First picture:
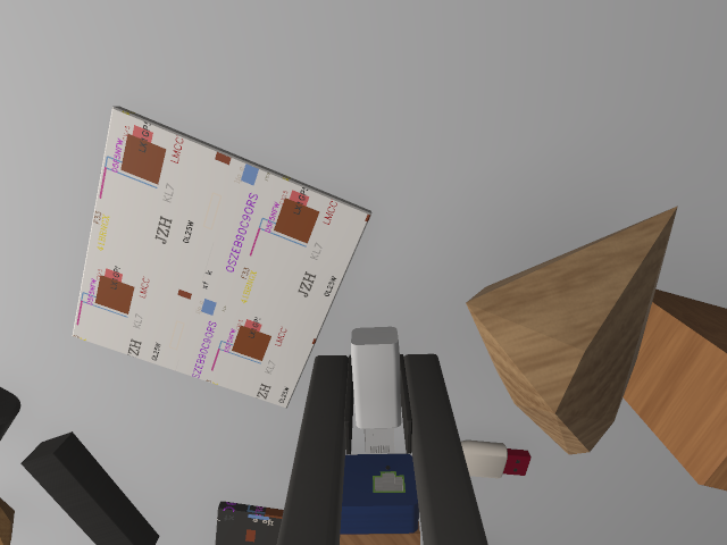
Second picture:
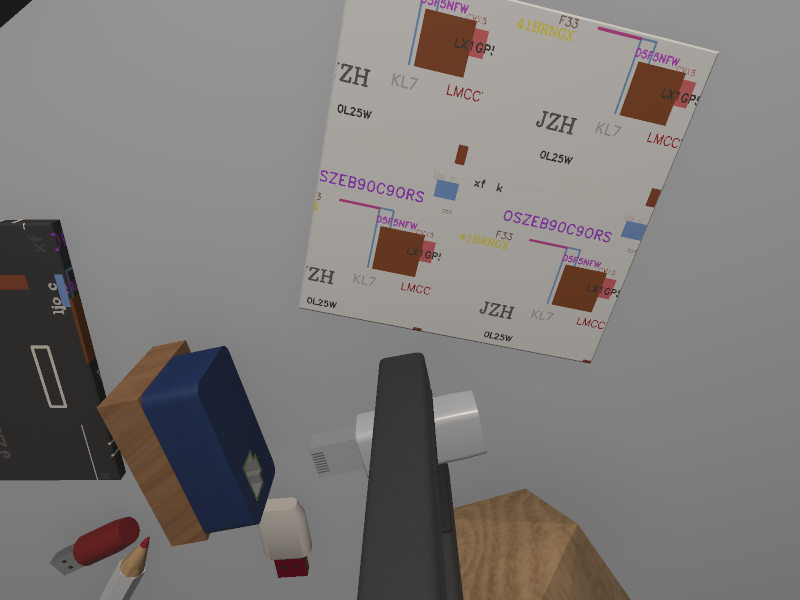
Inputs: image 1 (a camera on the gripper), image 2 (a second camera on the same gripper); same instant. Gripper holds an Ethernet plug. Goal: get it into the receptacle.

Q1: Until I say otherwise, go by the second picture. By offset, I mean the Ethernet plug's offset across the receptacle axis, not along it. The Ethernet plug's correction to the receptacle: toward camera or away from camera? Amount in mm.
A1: Away from camera, 2.8 mm.
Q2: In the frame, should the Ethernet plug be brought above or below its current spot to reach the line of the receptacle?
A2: Below
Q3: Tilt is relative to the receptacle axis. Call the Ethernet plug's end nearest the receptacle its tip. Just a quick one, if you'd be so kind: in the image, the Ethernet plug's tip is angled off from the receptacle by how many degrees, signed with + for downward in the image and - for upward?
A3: +2°
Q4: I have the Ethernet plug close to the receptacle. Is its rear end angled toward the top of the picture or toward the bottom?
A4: Top
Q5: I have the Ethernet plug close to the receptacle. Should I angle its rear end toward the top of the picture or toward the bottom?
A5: Bottom
